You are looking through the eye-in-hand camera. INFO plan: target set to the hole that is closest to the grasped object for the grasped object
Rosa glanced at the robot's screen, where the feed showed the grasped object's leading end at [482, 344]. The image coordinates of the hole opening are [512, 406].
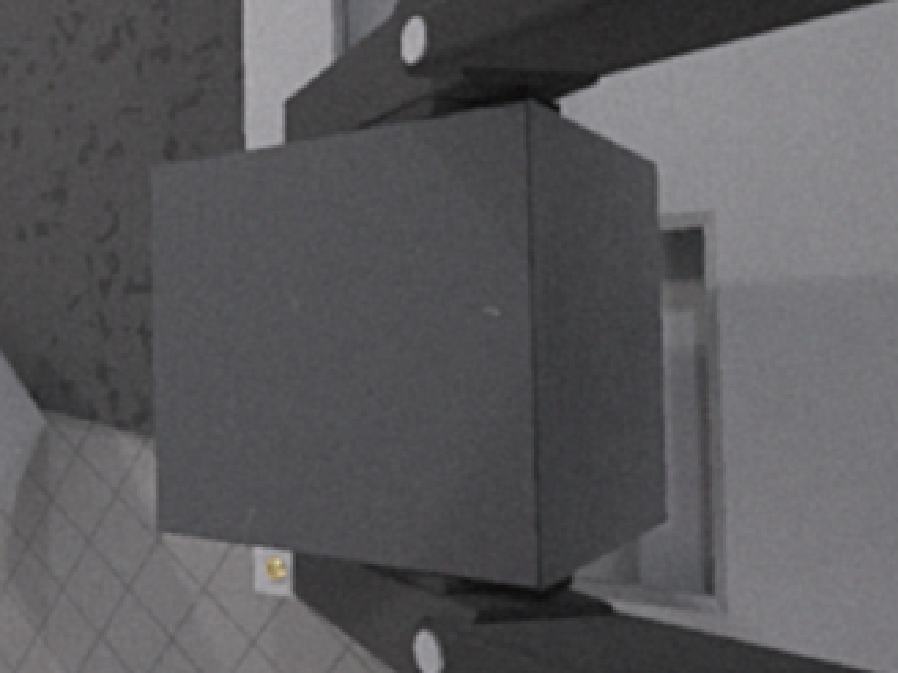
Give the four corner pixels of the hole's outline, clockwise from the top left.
[355, 253], [701, 223], [712, 601], [362, 551]
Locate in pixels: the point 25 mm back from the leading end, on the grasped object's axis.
[412, 345]
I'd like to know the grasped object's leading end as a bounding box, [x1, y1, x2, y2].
[335, 163, 668, 520]
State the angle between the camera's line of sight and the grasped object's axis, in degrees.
21
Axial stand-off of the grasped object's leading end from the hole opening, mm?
20 mm
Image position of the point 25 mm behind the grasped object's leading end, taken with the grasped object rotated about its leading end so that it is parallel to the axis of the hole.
[411, 345]
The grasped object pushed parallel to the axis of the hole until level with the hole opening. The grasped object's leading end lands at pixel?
[527, 343]
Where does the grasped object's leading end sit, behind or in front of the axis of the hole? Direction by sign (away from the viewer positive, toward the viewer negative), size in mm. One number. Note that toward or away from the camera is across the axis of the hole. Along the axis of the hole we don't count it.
-4
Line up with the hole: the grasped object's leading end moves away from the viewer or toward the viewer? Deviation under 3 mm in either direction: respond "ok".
away
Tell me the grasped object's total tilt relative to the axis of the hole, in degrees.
0
